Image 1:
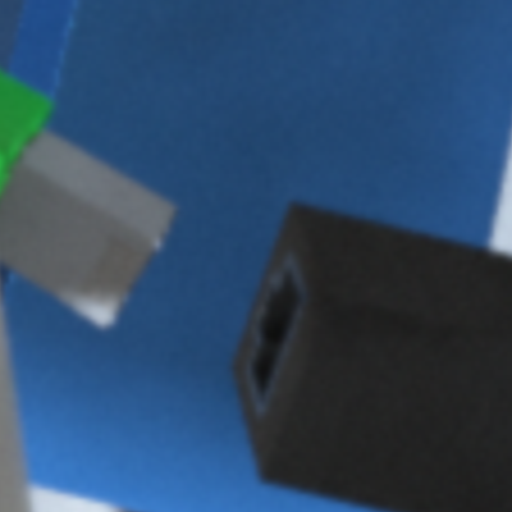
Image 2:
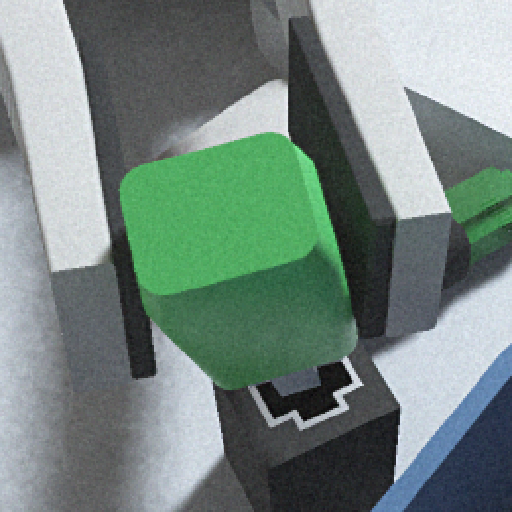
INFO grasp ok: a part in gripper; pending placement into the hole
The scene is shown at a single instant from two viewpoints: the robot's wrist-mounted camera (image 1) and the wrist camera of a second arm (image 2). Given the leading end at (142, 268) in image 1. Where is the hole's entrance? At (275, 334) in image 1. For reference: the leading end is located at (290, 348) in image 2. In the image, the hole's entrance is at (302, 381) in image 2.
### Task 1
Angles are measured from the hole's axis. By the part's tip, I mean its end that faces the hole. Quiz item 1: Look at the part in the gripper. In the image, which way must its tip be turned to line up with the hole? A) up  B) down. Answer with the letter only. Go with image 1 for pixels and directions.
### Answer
A
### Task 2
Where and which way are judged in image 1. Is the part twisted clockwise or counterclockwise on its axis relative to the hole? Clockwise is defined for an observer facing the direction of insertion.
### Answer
Clockwise
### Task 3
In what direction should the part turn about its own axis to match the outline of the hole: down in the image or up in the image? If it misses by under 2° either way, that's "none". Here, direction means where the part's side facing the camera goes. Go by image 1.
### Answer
Up
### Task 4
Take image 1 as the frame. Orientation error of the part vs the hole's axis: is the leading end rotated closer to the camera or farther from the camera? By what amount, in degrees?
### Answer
8° closer
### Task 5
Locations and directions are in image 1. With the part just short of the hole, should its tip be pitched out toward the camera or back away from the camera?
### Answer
Back away from the camera
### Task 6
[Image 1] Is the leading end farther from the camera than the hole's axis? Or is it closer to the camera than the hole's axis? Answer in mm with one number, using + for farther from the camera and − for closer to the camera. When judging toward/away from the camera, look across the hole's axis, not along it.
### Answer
0.8
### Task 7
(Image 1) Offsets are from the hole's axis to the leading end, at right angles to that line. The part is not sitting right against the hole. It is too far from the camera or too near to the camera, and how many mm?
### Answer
Too far from the camera, by 0.8 mm.
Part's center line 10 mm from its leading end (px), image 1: (51, 213)
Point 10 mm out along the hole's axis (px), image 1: (170, 308)
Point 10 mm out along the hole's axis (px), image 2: (300, 341)
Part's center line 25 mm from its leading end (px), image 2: (262, 295)
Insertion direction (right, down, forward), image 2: [-0.05, 0.60, 0.80]
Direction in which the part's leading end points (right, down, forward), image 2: [0.02, 0.30, 0.95]
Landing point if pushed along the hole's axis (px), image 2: (293, 400)
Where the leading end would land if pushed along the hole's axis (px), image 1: (279, 302)
